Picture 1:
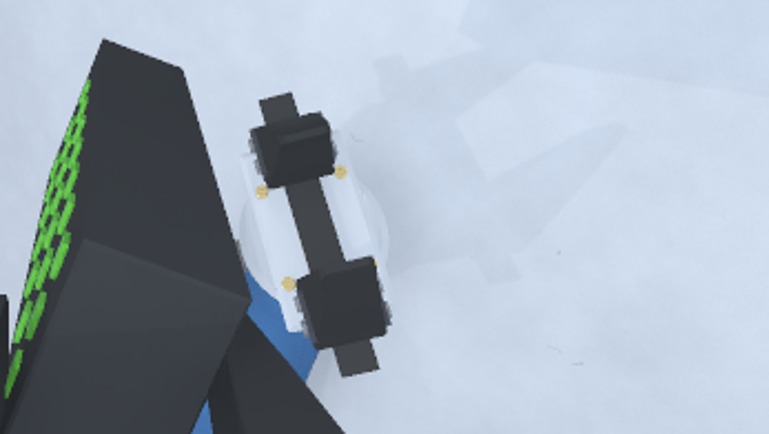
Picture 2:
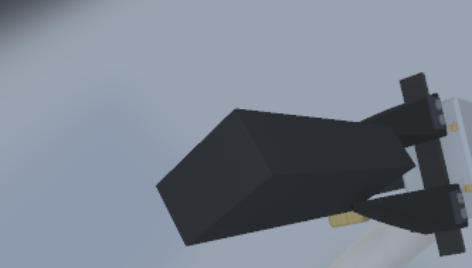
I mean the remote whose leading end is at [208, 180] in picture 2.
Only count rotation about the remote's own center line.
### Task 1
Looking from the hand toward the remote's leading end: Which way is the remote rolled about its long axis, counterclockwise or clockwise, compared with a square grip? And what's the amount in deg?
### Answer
19.8 degrees clockwise
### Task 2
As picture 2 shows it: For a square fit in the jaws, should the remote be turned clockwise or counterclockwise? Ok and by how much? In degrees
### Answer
19.8 degrees clockwise
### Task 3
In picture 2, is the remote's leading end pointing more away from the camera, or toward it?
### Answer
toward
